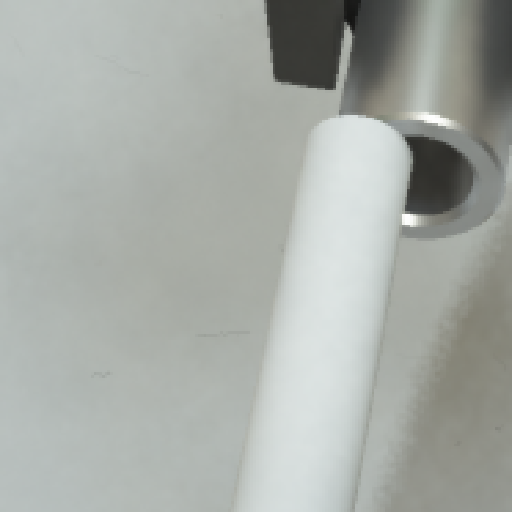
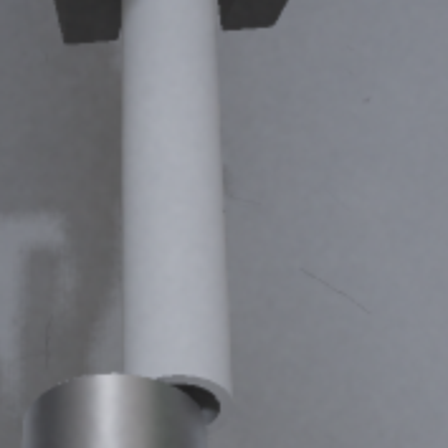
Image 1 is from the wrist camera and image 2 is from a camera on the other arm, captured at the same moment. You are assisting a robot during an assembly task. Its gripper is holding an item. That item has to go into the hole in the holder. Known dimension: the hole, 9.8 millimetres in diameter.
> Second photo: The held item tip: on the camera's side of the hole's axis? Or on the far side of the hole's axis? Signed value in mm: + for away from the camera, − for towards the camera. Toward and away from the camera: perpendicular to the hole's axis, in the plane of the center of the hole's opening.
-2

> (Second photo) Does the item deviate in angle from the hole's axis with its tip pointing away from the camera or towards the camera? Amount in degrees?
0°

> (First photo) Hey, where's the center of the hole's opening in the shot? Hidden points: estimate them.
[416, 182]

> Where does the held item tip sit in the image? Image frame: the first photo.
[358, 156]

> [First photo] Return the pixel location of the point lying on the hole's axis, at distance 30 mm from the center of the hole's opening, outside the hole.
[368, 473]

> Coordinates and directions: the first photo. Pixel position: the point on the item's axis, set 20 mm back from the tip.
[323, 344]

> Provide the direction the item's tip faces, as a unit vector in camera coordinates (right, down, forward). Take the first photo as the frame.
[0.15, -0.89, 0.43]

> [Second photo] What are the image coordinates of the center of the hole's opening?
[115, 426]

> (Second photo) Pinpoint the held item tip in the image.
[178, 408]

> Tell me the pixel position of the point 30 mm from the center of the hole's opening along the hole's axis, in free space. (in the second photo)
[115, 166]

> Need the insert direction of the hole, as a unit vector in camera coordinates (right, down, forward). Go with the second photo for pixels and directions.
[0.03, 0.84, -0.54]

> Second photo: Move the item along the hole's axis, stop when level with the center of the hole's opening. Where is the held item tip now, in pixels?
[178, 410]

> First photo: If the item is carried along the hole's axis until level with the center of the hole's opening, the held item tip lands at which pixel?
[358, 154]
